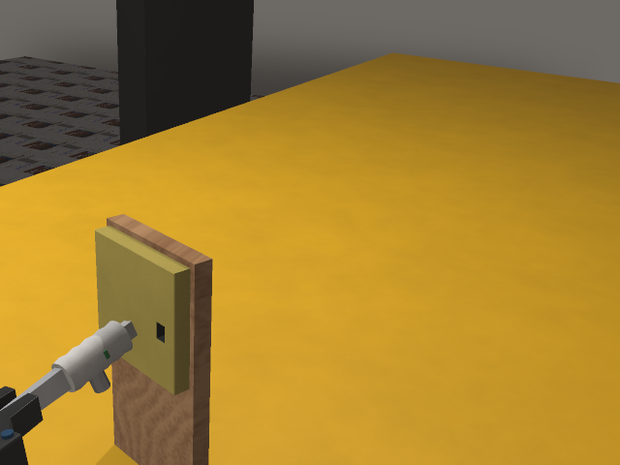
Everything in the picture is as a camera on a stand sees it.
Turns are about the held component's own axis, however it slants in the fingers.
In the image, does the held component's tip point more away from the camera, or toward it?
Away
